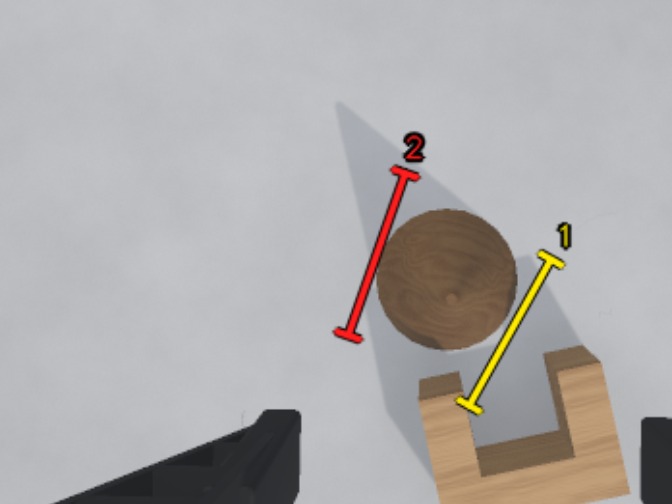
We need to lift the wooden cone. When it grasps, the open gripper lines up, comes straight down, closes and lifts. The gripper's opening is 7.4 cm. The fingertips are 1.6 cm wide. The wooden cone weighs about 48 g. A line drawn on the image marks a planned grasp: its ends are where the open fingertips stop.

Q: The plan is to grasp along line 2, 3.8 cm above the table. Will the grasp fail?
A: Yes.
